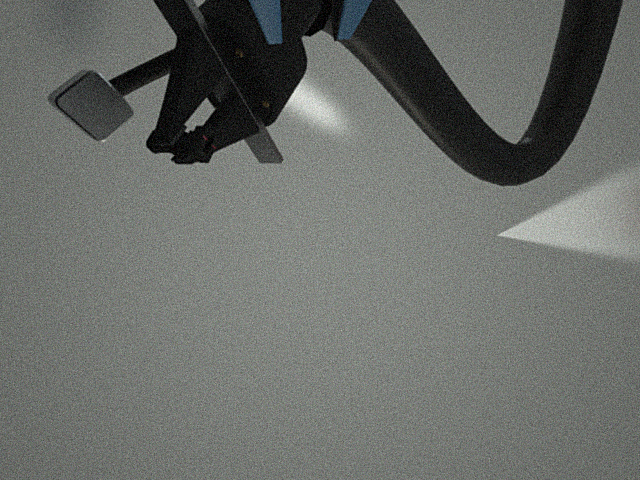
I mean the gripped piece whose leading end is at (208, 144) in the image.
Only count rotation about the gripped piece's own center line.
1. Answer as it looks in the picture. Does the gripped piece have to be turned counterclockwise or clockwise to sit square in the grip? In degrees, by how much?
Clockwise, 10.4°

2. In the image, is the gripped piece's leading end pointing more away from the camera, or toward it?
Toward
